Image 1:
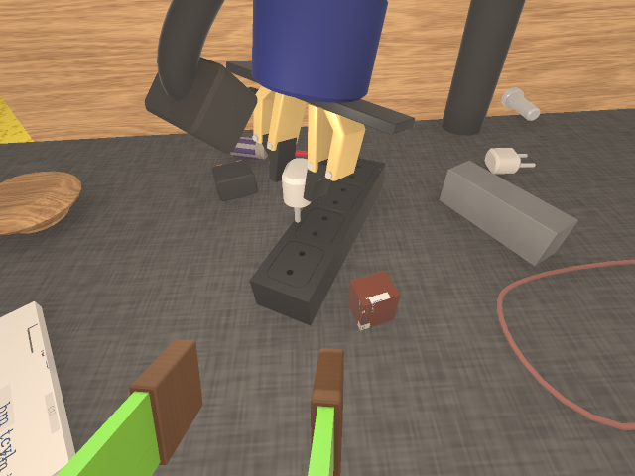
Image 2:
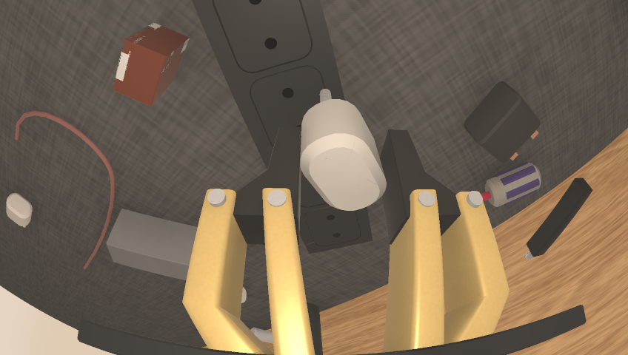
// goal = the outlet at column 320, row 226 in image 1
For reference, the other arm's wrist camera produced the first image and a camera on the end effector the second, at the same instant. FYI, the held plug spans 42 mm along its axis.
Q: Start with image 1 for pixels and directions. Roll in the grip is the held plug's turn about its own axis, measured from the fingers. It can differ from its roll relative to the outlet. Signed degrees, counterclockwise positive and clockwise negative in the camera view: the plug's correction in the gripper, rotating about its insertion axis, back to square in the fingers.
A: -31°

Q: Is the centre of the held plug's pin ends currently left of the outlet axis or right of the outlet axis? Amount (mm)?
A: 15 mm left

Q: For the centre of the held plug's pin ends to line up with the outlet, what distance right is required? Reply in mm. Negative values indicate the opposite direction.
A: 15

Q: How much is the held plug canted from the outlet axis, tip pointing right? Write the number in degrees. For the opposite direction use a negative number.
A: -3

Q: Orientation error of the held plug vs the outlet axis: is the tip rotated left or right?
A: Left

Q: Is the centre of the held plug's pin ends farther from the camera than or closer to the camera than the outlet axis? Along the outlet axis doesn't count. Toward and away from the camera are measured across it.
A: Farther

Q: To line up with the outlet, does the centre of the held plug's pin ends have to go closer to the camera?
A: Yes

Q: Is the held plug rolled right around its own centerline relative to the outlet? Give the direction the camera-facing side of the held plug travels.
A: Yes

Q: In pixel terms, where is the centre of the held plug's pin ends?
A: x=300, y=213

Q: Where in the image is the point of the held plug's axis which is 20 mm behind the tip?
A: x=299, y=193

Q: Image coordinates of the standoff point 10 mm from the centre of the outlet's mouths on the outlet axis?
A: x=319, y=216

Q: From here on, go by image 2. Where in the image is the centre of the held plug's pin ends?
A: x=336, y=111

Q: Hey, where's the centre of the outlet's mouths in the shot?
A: x=294, y=111

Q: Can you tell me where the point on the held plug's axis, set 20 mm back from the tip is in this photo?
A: x=340, y=138

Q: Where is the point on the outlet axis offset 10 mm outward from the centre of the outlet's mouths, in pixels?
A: x=294, y=123

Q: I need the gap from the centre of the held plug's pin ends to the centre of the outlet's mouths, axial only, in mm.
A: 7

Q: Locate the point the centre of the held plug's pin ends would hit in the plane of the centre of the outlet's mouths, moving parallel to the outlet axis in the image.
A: x=334, y=103

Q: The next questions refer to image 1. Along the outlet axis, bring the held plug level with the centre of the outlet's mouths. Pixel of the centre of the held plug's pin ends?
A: x=300, y=219
